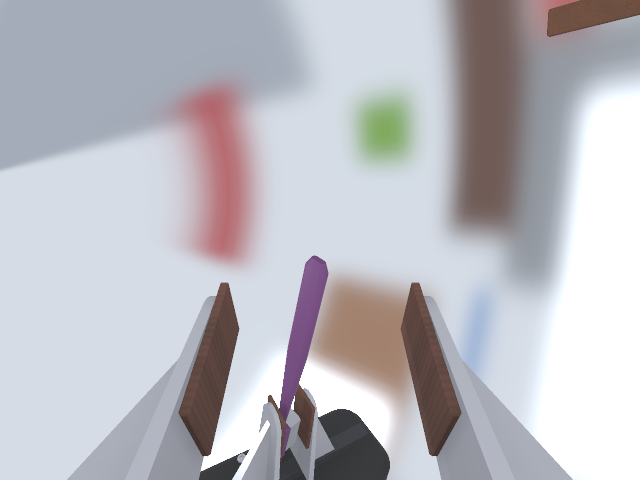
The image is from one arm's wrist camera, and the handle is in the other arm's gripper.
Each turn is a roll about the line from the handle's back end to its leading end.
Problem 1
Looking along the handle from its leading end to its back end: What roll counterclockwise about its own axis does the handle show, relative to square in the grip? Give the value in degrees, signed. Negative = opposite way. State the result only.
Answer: 16
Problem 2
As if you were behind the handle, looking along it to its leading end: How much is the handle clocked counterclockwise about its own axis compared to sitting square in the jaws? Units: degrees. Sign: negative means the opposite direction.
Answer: -16
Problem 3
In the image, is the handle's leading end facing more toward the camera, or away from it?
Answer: toward
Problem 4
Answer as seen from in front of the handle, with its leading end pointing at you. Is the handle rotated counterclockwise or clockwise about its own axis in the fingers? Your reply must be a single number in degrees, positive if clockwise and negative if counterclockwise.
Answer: -16
